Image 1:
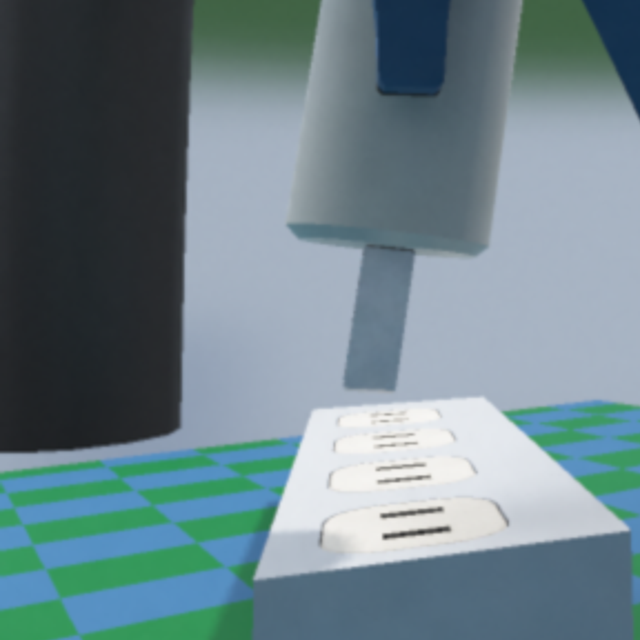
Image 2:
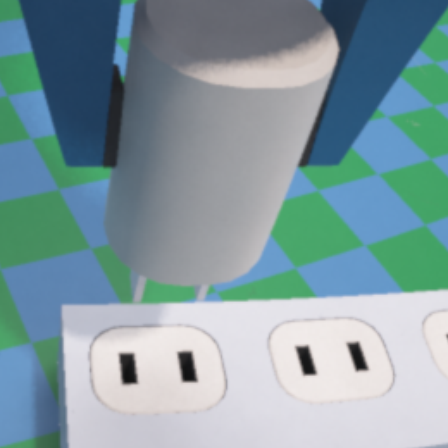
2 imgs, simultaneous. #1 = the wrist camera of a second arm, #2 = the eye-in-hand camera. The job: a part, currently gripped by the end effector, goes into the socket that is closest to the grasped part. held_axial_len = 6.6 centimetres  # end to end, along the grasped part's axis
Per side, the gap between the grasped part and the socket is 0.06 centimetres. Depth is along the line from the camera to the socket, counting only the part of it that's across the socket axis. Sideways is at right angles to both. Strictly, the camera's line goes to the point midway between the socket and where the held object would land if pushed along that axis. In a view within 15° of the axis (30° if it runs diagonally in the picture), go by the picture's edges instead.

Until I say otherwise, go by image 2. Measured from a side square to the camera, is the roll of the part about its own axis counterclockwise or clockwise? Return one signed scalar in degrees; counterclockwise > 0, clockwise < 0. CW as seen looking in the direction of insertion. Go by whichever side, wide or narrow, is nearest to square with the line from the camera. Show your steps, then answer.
Across its tip, its midline runs from (131, 289) to (201, 288)
Square to the camera, that would run from (132, 279) to (200, 298)
So it's rolled about 21° counterclockwise
Answer: +21

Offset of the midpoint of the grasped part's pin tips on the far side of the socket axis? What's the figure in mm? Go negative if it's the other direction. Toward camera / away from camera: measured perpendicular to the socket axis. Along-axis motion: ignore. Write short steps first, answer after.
Image 2: tip at (166, 289), socket at (158, 367)
Image 1: tip at (368, 387), socket at (414, 522)
Let g be the gap along the axis, d the offset away from image 2's camera, and s the offset to the right in image 2
s ≈ -1.9 mm
In image 2 it looks 15.5 mm out along the axis: 0.6 g + 0.8 d + 0.01 s = 15.5
In image 1 it looks 18.0 mm out along the axis: 0.98 g + 0.05 d + 0.2 s = 18.0
Solving: g = 18.5 mm, d = 5.5 mm
Answer: +5.5

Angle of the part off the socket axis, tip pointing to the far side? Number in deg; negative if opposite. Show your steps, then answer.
Tip at (166, 289)
50 mm back along its center line: (218, 102)
If it were straight, that would be at (207, 75)
The difference has a component of 22.0 px to the near side
At about 3.48 px/mm, that's 22.0 / 3.48 = 6.3 mm
Its upper end leans asin(6.3 / 50) = 7° that way, so its tip points to the far side
Answer: +7

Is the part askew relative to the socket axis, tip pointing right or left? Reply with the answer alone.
left
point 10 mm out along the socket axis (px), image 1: (414, 447)
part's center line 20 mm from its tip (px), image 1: (389, 240)
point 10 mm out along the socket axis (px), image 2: (165, 338)
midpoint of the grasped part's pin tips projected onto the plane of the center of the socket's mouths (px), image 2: (154, 345)
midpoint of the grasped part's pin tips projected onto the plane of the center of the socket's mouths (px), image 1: (367, 528)

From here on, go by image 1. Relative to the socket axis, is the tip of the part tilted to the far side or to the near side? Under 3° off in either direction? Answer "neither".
neither

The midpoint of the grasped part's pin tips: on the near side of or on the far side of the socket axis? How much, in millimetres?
0.3 mm to the near side
